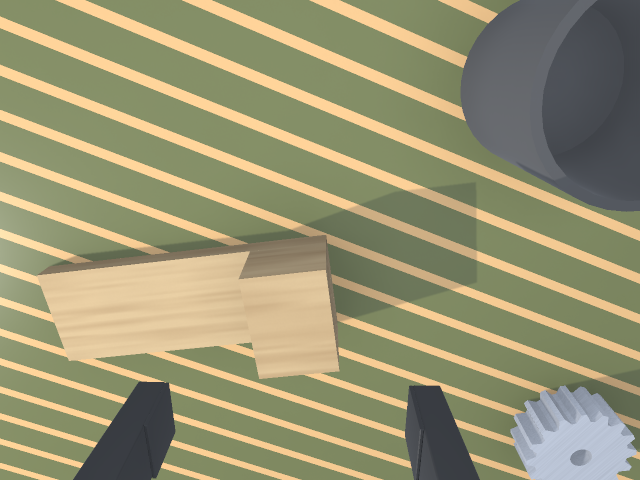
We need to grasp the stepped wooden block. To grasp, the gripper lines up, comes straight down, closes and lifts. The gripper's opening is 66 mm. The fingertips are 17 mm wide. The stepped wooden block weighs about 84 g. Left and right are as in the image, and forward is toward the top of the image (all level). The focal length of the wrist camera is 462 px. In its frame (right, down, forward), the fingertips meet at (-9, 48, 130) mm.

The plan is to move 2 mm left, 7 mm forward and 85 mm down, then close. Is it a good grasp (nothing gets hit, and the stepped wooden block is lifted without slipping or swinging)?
Yes

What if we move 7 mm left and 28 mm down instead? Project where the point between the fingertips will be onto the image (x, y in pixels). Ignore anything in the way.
(276, 350)

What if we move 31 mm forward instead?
(286, 311)

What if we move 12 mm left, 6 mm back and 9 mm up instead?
(241, 449)

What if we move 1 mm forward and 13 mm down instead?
(292, 377)

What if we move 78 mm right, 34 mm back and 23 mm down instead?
(516, 442)

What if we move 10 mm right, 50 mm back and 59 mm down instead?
(324, 406)

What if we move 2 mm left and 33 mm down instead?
(291, 343)
